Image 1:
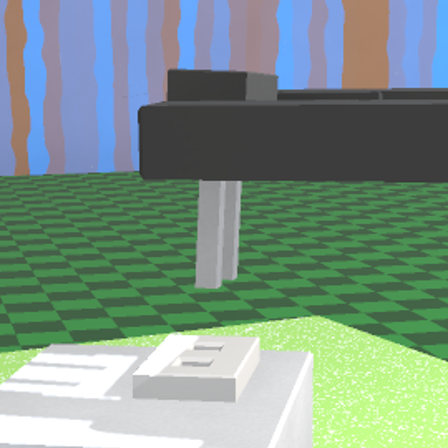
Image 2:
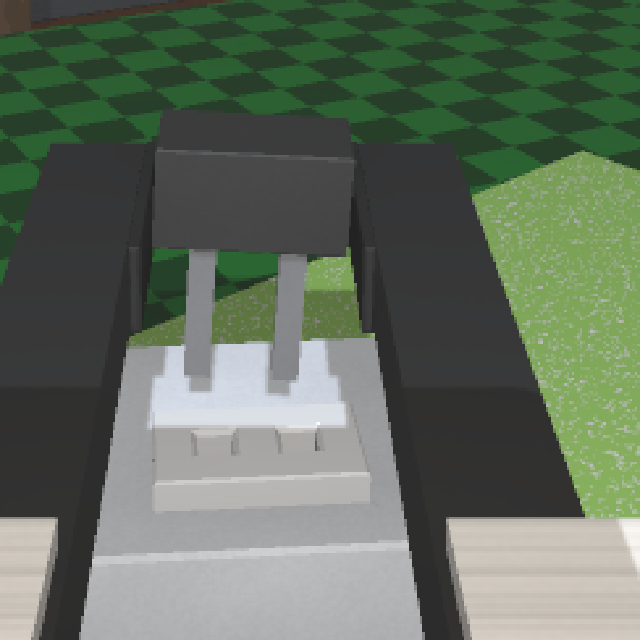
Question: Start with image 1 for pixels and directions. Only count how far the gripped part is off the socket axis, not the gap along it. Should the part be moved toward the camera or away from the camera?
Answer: away from the camera
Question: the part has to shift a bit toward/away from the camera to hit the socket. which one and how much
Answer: away, 3.2 mm
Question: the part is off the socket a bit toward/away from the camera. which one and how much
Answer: toward, 3.2 mm
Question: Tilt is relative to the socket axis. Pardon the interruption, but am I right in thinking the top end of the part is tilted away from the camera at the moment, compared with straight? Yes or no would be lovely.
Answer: Yes
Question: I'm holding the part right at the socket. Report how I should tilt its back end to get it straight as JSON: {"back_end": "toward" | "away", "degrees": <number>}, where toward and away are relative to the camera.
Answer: {"back_end": "toward", "degrees": 3}
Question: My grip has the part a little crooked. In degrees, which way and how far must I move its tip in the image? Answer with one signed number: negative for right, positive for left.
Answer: -3°
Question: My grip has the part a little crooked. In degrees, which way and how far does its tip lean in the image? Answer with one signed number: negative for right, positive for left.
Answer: 3°
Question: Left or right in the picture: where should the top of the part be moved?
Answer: Left
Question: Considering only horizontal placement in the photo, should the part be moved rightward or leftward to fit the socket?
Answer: It should be moved leftward.
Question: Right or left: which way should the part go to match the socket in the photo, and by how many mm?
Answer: Left, 3.2 mm
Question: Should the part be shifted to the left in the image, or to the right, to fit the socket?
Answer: It should be shifted to the left.
